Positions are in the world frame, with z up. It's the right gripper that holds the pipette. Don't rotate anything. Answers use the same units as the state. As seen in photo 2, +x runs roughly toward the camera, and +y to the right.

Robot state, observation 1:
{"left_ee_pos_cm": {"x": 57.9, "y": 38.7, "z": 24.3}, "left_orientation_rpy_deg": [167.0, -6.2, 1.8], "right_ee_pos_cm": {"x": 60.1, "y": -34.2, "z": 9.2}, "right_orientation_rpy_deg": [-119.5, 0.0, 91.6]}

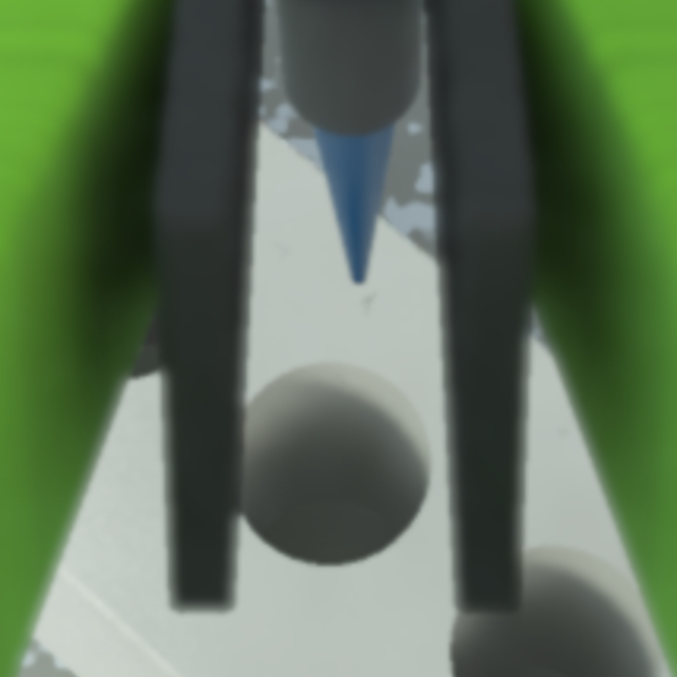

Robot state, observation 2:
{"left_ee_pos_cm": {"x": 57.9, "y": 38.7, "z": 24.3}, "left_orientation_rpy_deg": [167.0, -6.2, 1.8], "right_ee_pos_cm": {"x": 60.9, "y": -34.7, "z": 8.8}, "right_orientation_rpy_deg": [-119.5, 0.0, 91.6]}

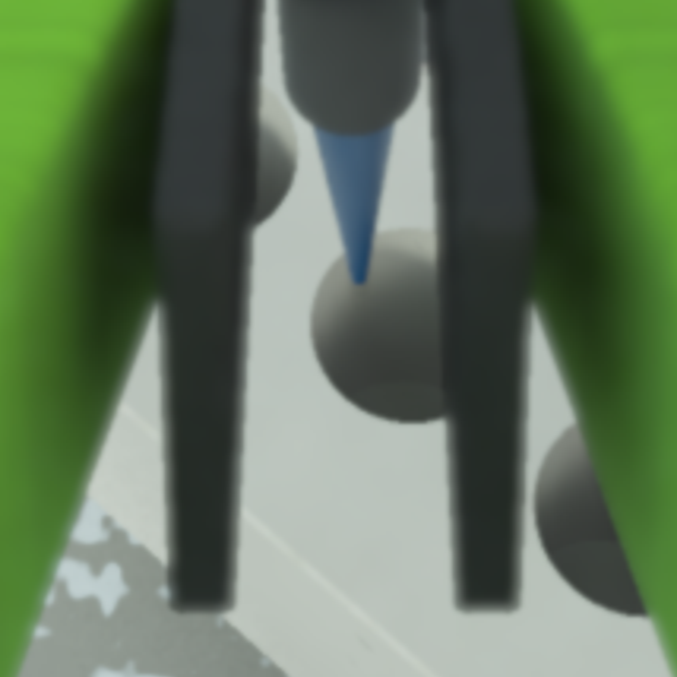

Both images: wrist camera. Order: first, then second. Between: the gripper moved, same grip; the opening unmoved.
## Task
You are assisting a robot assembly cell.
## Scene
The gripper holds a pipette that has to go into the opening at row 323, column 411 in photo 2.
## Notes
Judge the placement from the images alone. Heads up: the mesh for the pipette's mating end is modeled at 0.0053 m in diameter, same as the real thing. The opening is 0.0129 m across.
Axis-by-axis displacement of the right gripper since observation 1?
{"x": 0.8, "y": -0.5, "z": -0.4}
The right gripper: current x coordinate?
60.9
